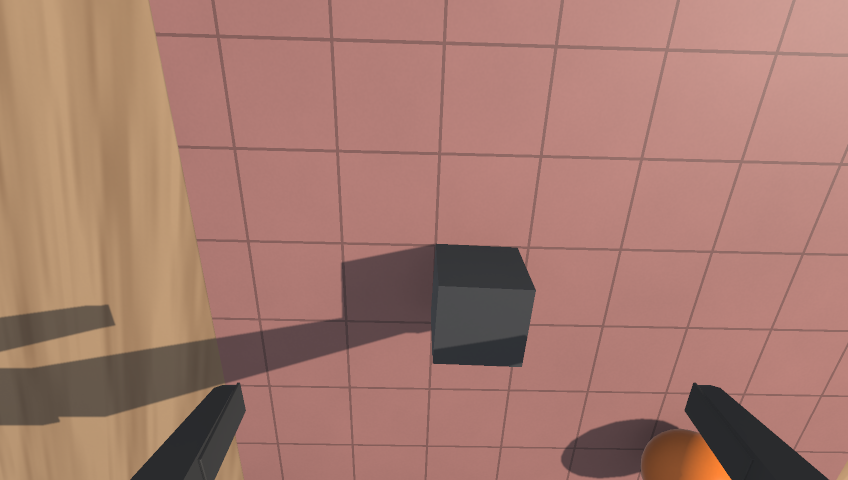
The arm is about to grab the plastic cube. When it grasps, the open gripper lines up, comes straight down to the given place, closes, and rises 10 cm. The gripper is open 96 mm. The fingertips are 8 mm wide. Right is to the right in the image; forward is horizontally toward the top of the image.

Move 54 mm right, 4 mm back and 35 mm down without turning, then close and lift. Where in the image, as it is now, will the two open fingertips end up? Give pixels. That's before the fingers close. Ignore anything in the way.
(477, 317) and (808, 317)

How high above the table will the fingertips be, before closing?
16 mm

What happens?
A finger hits the plastic cube on the way in.

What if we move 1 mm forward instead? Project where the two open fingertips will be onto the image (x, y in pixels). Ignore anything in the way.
(242, 394) and (689, 394)

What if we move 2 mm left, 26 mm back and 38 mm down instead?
(293, 370) and (600, 370)

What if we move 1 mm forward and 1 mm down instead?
(244, 390) and (686, 390)
